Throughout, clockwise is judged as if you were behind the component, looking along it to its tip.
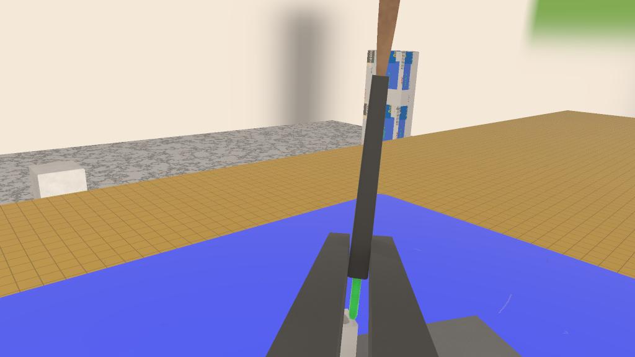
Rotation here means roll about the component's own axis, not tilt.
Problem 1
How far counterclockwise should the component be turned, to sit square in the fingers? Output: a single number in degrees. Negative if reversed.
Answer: 0.0
